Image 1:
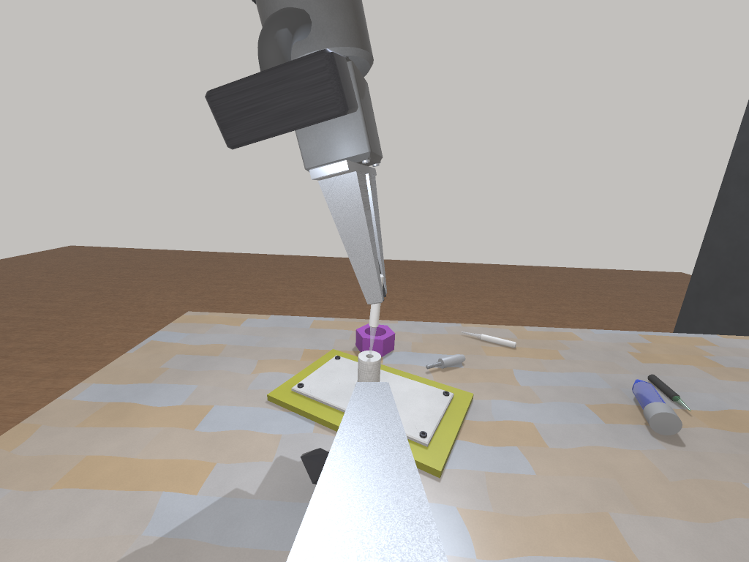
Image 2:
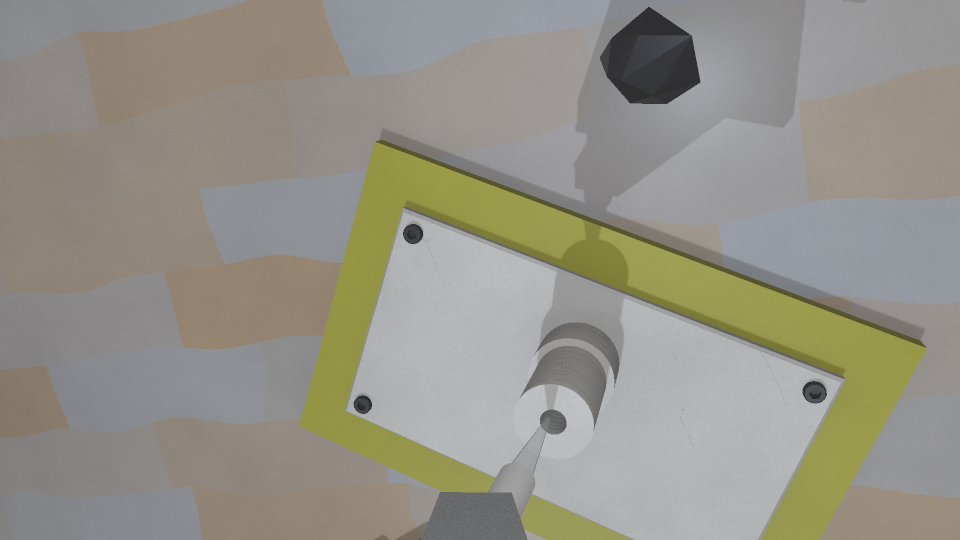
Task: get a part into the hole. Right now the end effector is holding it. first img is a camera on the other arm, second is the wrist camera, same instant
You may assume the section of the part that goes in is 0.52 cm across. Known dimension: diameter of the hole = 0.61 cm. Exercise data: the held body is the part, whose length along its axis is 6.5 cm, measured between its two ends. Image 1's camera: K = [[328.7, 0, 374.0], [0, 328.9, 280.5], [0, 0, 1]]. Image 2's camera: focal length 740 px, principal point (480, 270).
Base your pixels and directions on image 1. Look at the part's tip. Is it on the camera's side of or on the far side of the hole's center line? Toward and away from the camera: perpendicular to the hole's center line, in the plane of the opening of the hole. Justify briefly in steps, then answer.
Image 1: tip at (370, 355), hole at (369, 356)
Image 2: tip at (548, 419), hole at (553, 422)
Let g be the gap along the axis, d the offset away from image 1's camera, and s the offset to the right in image 1
s ≈ 0.6 mm
In image 1 it looks 0.8 mm out along the axis: 0.87 g + 0.49 d = 0.8
In image 2 it looks -0.1 mm out along the axis: 0.46 g + 0.78 d + 0.42 s = -0.1
Solving: g = 1.8 mm, d = -1.5 mm
=> Camera's side
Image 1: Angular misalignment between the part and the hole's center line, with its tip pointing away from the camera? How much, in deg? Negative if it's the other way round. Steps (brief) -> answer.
If it were straight, the part would be seen about 61° from end-on
It's seen about 63° from end-on
Its rear end leans 63 - 61 = 2° away from the camera, so its tip points towards the camera
=> -2
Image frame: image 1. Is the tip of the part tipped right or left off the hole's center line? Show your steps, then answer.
Tip at (370, 355)
30 mm back along its center line: (374, 319)
If it were straight, that would be at (372, 319)
The difference has a component of 2.3 px right
At about 1.31 px/mm, that's 2.3 / 1.31 = 1.8 mm
Its rear end leans asin(1.8 / 30) = 3° that way, so its tip points left
=> Left
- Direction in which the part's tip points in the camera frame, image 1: [-0.10, 0.96, 0.25]
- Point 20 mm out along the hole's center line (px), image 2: (535, 465)
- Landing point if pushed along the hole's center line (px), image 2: (549, 415)
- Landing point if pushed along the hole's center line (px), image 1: (370, 357)
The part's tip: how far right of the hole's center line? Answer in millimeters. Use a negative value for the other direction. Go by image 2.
-1.3
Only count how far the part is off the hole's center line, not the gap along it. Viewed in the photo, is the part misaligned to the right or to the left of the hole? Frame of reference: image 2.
Left
